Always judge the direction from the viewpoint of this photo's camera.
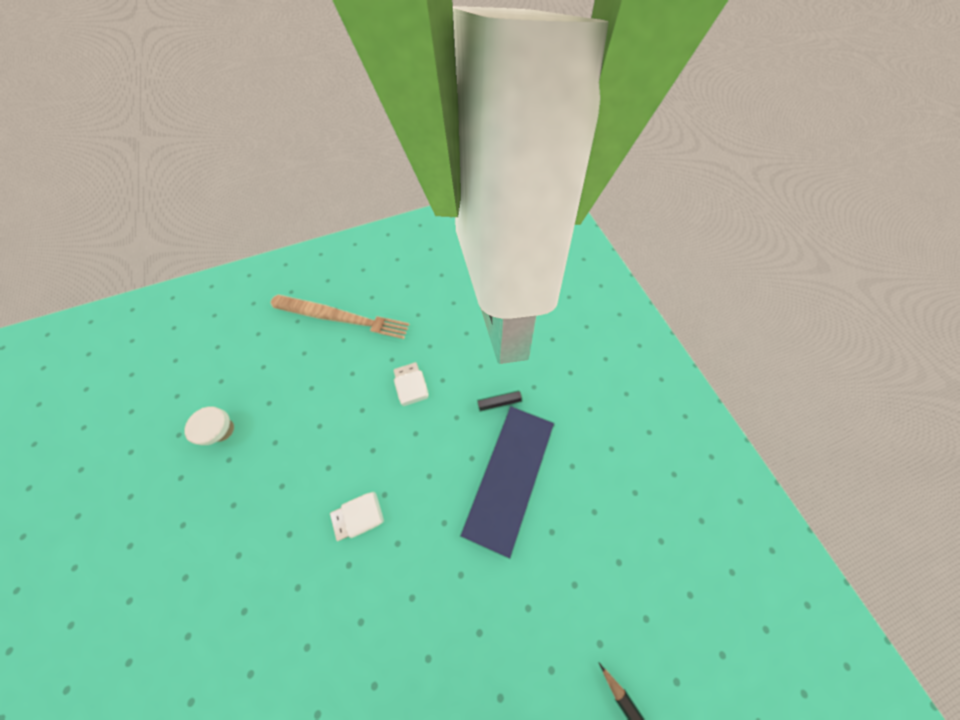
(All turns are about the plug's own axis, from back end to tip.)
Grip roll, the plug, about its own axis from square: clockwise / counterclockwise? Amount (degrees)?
counterclockwise, 16°
